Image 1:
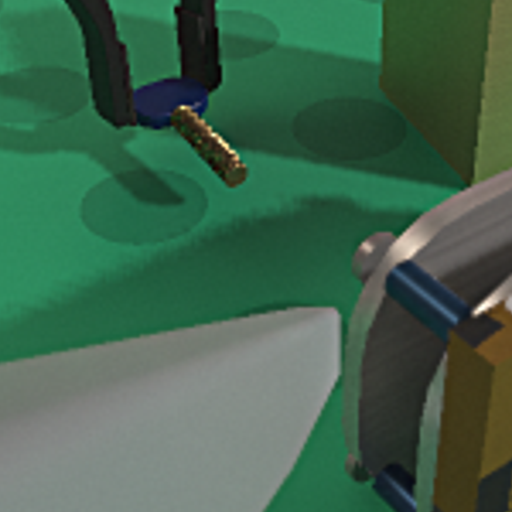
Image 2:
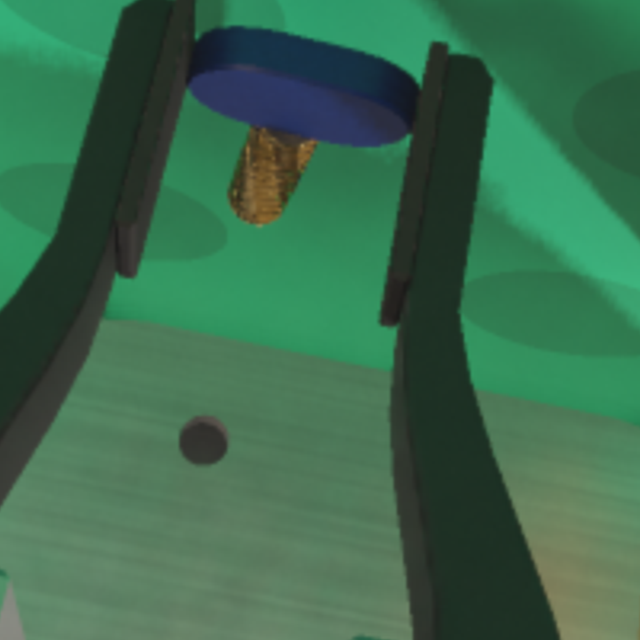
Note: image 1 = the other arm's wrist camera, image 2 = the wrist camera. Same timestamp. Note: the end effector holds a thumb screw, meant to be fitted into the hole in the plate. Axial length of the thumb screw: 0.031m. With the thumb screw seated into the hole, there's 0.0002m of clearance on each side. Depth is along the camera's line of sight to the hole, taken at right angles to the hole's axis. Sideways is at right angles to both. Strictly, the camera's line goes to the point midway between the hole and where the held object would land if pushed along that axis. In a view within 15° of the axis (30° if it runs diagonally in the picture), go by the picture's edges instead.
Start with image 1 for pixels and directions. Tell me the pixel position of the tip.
(237, 176)
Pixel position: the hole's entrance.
(485, 368)
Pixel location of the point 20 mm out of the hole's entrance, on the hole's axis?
(395, 293)
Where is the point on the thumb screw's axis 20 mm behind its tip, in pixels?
(182, 117)
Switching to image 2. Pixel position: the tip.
(258, 195)
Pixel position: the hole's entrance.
(204, 440)
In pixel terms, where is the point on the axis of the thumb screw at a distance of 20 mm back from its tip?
(291, 116)
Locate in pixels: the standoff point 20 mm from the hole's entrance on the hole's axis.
(214, 389)
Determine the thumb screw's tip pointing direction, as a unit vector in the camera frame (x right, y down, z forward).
[-0.21, 0.42, 0.88]
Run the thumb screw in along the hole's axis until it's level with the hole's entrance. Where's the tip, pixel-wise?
(212, 410)
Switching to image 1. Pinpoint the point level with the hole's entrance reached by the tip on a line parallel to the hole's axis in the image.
(484, 384)
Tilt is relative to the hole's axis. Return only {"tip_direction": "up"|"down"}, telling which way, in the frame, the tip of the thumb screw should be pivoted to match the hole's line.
{"tip_direction": "up"}
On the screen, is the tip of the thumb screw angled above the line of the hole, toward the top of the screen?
No
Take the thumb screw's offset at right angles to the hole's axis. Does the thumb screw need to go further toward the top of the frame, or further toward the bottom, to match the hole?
Further toward the top
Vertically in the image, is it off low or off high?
Low
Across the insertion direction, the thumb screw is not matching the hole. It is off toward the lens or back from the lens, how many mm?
Back from the lens, 2.8 mm.
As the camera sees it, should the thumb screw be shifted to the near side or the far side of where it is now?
the near side
